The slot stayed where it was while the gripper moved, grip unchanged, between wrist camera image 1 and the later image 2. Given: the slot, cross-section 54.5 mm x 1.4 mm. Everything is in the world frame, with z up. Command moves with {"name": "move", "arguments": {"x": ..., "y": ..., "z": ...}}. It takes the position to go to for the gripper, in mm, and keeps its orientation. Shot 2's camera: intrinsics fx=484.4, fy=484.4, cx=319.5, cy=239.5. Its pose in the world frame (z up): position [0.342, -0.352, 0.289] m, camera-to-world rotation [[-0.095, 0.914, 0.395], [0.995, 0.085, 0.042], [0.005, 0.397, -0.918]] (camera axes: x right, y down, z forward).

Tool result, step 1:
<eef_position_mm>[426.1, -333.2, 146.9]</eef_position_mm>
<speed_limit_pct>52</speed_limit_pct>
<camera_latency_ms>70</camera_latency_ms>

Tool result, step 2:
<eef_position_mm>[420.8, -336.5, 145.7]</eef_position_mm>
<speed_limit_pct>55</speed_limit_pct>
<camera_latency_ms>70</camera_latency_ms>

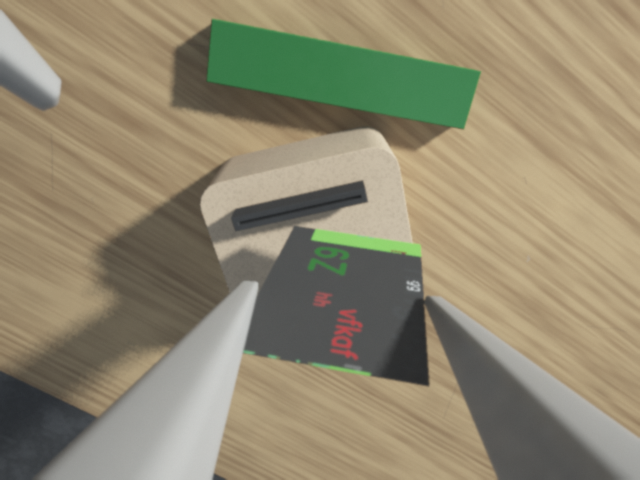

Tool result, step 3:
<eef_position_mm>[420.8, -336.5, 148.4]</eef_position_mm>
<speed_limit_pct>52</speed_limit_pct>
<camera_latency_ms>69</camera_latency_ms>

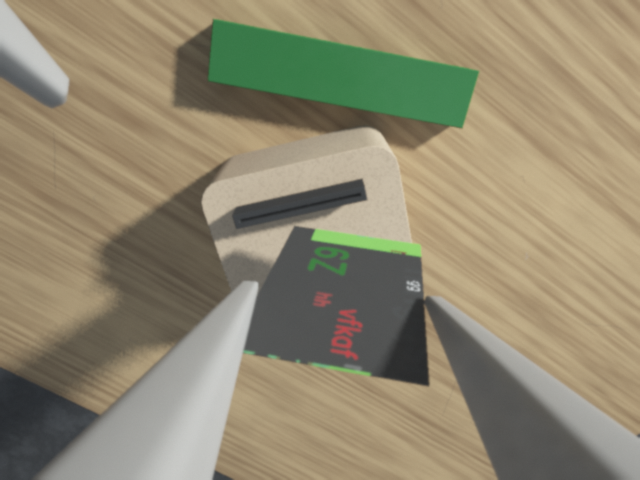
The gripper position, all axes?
[420.8, -336.5, 148.4]
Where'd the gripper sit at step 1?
[426.1, -333.2, 146.9]
